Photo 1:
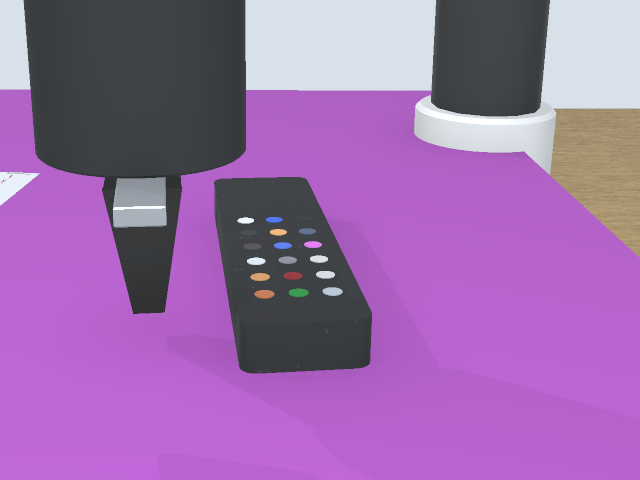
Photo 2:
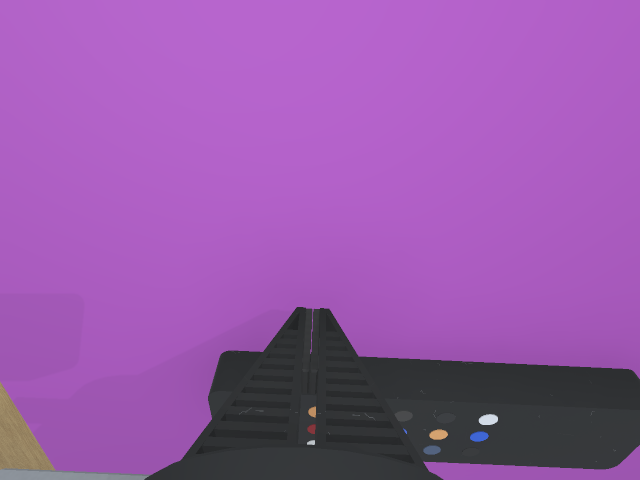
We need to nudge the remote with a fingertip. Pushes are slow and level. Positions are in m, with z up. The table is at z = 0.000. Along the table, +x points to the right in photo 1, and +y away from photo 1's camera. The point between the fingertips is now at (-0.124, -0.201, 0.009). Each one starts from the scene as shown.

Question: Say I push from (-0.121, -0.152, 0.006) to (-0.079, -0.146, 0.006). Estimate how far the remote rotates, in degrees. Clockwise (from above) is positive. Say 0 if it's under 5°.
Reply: 0

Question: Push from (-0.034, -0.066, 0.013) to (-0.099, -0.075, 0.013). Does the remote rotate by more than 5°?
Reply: Yes.

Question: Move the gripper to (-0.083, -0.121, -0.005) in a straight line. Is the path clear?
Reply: No.
